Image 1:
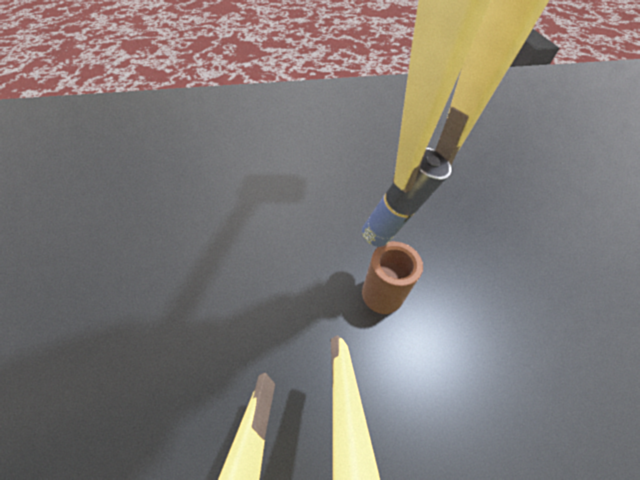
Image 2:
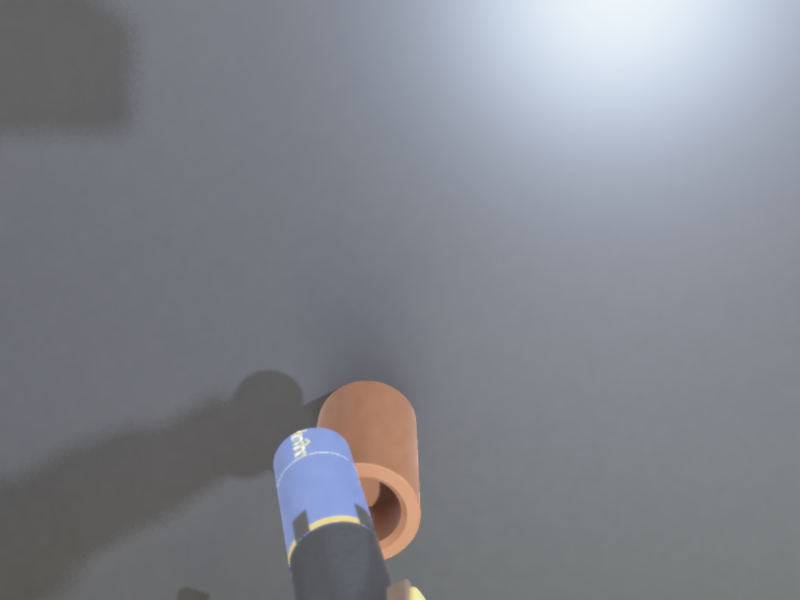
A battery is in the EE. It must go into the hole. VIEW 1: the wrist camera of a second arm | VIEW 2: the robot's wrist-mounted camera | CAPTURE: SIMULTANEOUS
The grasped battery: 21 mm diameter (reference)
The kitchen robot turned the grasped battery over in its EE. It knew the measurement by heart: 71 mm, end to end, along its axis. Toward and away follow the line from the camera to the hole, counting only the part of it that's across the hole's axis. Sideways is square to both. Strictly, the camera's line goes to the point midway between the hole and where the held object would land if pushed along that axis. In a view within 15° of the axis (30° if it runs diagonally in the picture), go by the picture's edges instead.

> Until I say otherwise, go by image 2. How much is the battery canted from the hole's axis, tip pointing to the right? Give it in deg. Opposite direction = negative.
-14
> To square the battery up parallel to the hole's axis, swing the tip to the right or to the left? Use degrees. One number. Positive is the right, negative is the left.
14
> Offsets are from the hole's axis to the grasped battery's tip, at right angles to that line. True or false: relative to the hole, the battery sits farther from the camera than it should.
False
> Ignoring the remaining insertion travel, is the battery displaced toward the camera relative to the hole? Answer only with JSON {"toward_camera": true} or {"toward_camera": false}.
{"toward_camera": true}
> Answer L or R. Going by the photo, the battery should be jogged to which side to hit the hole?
R
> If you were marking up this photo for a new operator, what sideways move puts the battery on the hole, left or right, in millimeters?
Right, 15.3 mm
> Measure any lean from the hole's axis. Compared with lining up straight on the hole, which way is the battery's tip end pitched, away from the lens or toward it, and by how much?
Toward the lens, 2°
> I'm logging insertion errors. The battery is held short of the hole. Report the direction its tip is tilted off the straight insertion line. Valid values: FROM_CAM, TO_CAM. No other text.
TO_CAM
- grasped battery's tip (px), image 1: [375, 234]
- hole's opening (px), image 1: [397, 262]
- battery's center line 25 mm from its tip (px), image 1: [391, 213]
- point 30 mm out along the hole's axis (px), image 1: [408, 236]
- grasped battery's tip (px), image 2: [312, 459]
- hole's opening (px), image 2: [360, 515]
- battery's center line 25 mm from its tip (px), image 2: [326, 520]
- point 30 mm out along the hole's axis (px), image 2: [355, 589]
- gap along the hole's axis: 3.7 mm
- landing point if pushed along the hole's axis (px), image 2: [313, 452]
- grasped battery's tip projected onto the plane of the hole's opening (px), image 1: [374, 237]
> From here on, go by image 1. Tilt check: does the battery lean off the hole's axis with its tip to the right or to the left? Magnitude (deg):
14° left
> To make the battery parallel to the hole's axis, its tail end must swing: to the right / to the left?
left
